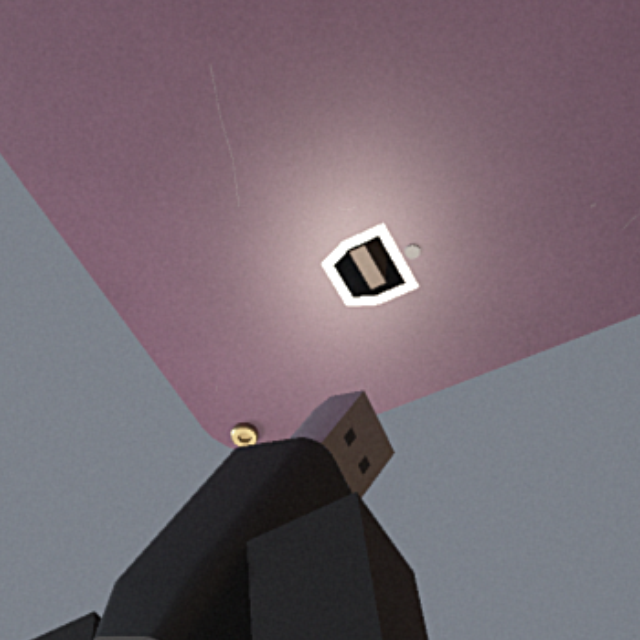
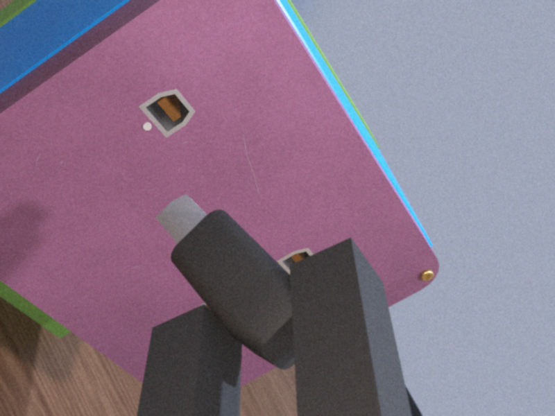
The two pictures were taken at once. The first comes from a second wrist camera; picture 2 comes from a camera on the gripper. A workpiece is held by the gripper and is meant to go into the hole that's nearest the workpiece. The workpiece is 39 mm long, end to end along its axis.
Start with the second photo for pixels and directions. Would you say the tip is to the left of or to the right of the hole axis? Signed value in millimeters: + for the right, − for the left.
0.6
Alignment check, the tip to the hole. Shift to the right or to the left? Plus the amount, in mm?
left, 0.6 mm
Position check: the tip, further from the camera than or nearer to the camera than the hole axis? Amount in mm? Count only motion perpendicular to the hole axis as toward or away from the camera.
further, 2.5 mm
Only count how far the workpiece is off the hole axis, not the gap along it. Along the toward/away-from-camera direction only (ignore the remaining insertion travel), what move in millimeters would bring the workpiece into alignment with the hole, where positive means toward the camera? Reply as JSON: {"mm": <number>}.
{"mm": 2.5}
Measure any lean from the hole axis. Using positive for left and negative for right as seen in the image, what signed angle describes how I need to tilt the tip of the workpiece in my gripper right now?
-23°
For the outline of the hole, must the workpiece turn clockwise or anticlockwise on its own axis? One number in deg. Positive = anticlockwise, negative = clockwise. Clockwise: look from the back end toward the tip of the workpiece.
0
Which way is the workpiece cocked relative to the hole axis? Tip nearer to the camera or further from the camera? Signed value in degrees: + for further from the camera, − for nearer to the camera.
3
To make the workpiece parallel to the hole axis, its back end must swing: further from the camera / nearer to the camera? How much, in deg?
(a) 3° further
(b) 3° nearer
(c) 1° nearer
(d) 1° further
a
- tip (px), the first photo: x=353, y=424
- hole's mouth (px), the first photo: x=367, y=270
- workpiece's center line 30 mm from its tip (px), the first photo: x=206, y=608
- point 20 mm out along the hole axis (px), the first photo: x=361, y=354
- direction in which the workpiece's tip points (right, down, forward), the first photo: [0.52, -0.56, 0.64]
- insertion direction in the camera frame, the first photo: [0.14, -0.62, 0.77]
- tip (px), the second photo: x=180, y=214
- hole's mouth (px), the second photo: x=169, y=111
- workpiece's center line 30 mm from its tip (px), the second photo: x=262, y=304
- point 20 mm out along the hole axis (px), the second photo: x=172, y=156
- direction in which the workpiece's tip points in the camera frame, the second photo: [-0.55, -0.48, 0.69]
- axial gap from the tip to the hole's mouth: 37.3 mm
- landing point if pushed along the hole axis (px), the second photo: x=172, y=120
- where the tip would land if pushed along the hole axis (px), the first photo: x=365, y=253
